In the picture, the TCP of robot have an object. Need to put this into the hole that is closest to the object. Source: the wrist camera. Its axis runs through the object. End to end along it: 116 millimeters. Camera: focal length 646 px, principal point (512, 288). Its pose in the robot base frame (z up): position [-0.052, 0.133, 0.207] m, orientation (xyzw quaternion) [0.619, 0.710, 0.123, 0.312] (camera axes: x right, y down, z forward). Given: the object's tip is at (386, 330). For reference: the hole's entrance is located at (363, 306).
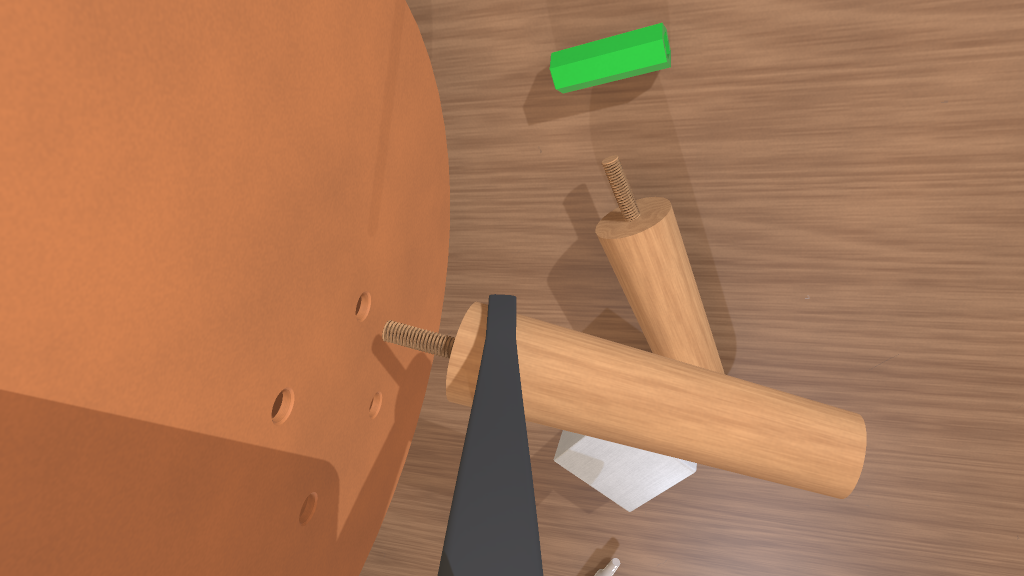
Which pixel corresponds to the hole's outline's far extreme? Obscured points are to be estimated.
(369, 308)
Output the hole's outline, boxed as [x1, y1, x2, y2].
[356, 292, 370, 320]
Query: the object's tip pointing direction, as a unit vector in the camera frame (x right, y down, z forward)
[-0.95, -0.24, 0.19]
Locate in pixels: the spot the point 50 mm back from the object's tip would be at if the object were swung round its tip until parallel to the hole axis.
(571, 374)
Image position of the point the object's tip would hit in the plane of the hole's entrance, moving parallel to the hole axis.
(361, 324)
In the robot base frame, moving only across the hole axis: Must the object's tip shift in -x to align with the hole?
Yes
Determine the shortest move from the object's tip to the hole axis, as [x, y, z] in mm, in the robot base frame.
[-4.3, 0.0, -2.3]
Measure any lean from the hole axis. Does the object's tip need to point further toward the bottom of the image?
Yes
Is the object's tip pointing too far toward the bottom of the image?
No
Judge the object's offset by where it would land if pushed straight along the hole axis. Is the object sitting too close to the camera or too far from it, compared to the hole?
Too far
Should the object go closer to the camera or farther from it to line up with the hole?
Closer
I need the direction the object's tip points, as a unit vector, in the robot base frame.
[-0.04, -1.00, 0.00]
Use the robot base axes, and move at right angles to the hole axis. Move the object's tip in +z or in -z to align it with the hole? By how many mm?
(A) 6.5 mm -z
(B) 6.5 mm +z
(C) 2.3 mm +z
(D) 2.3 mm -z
D
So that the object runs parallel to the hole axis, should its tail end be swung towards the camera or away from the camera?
Towards
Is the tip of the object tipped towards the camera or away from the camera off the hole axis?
Towards
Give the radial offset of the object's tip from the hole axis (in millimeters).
4.9 mm
